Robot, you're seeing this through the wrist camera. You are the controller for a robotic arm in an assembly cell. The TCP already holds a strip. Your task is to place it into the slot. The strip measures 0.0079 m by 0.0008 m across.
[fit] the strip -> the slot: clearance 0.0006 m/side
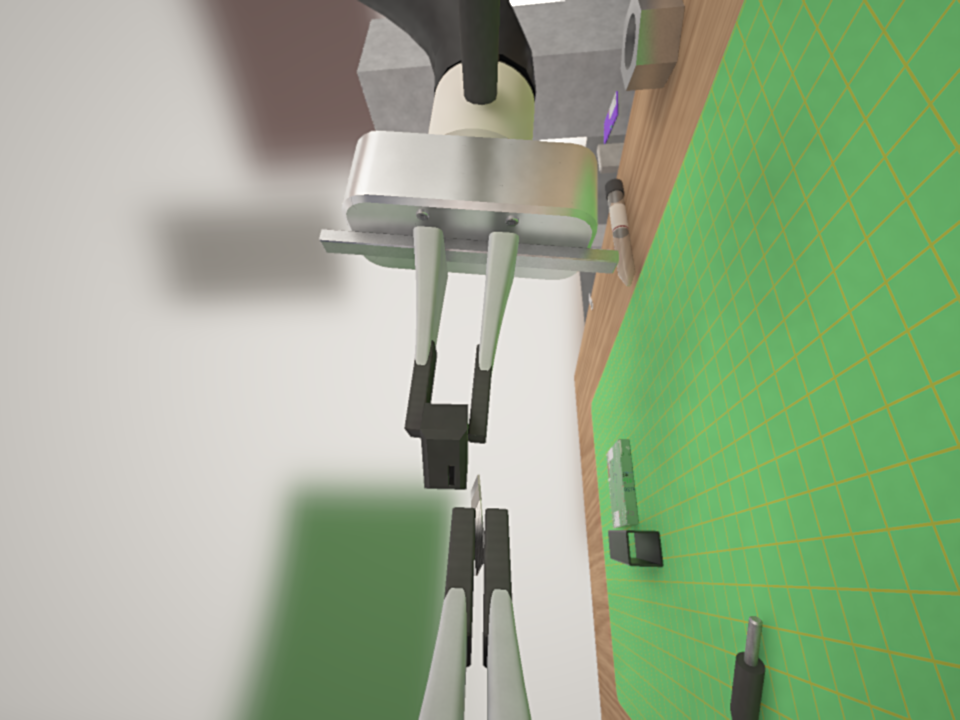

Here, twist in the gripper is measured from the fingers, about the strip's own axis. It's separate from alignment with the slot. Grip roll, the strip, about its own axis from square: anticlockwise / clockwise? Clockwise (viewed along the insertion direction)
clockwise

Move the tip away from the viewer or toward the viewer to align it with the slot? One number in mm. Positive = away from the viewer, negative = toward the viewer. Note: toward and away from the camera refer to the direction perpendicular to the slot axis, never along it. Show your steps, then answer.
Tip at (475, 483), slot at (451, 476)
Gap along the axis ≈ 7.3 mm
Pushed straight in, it lands at (475, 466)
Its miss has a component of 11.1 px toward the viewer
Scale that way ≈ 2.18 px/mm
Offset = 11.1 / 2.18 = 5.1 mm
Answer: +5.1

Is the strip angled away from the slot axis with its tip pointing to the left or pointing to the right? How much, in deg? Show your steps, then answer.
Tip at (475, 483)
20 mm back along its center line: (478, 537)
If it were straight, that would be at (473, 537)
The difference has a component of 5.8 px to the right
At about 3.59 px/mm, that's 5.8 / 3.59 = 1.6 mm
Its rear end leans asin(1.6 / 20) = 5° that way, so its tip points to the left
Answer: left, 5°

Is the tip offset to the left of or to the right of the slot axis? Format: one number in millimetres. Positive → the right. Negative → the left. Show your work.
Tip at (475, 483), slot at (451, 476)
Gap along the axis ≈ 7.3 mm
Pushed straight in, it lands at (475, 466)
Its miss has a component of 23.4 px to the right
Scale that way ≈ 3.0 px/mm
Offset = 23.4 / 3.0 = 7.8 mm
Answer: +7.8

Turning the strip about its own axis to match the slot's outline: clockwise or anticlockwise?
anticlockwise

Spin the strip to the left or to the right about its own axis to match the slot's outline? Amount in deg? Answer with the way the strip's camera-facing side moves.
left, 16°
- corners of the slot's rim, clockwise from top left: (448, 466), (454, 466), (454, 486), (448, 485)
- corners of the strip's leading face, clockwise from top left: (477, 474), (479, 474), (472, 492), (470, 491)
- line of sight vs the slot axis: 46°
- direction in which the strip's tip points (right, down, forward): [-0.05, -0.52, 0.85]
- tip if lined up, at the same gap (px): (449, 492)
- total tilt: 5°
